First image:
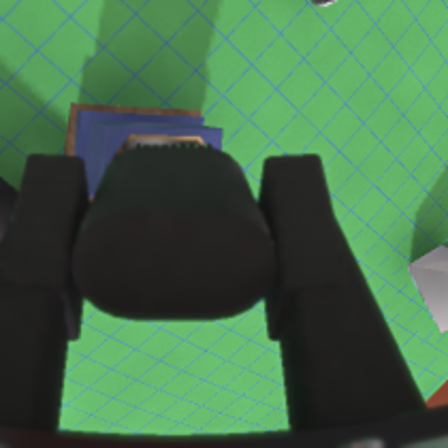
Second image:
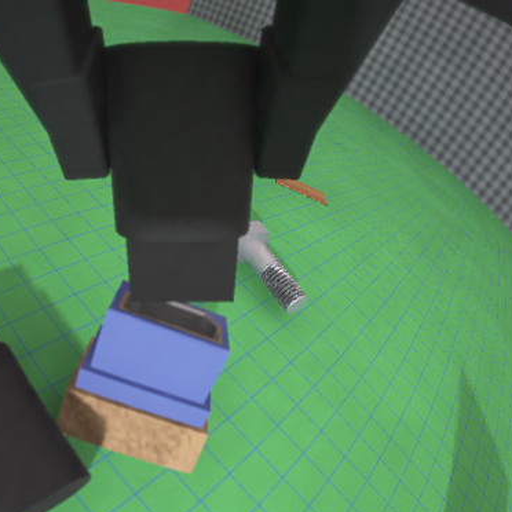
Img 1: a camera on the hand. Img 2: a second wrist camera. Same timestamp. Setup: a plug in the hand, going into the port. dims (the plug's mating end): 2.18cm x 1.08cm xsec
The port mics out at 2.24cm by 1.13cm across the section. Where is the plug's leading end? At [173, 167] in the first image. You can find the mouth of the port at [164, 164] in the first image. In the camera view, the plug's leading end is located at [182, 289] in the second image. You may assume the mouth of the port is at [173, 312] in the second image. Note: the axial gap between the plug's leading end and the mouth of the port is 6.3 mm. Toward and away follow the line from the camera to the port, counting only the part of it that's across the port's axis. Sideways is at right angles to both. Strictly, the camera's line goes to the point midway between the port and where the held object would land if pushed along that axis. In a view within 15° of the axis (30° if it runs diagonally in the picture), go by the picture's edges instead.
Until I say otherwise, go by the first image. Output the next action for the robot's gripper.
Swing the plug's back end 15 deg toward the top of the picture and 17 deg further from the camera, pivoting on its tip. Turn it 5 deg clockwise, as seen from its back end. Then push it straight in.
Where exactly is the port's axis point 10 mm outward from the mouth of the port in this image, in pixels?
[181, 170]
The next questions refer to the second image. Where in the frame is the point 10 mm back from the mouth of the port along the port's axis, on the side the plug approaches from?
[188, 275]
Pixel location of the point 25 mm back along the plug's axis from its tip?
[182, 180]
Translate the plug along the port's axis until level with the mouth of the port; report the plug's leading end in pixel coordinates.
[172, 312]
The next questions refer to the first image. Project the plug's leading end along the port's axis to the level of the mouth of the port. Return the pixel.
[163, 164]
